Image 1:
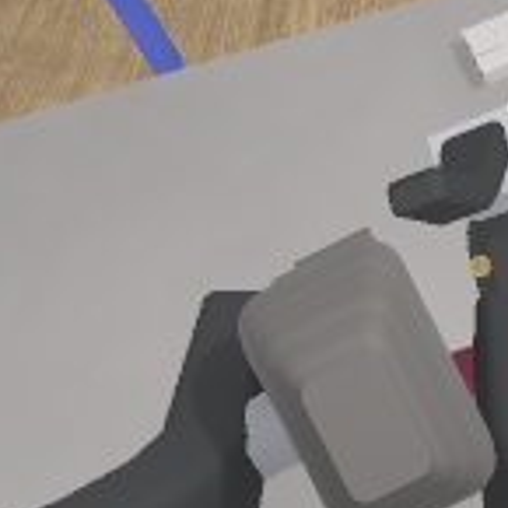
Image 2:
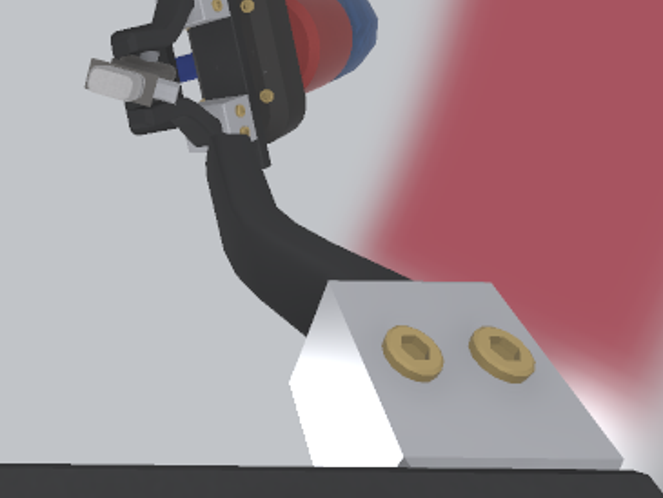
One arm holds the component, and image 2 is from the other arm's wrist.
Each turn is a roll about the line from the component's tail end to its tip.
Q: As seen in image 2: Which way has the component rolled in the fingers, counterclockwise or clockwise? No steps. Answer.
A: Clockwise

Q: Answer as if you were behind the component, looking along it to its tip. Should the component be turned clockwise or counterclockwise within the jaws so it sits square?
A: Clockwise

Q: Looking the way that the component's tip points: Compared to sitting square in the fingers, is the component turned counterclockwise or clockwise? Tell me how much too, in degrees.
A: Counterclockwise, 27 degrees

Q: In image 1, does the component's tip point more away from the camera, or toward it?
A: Away
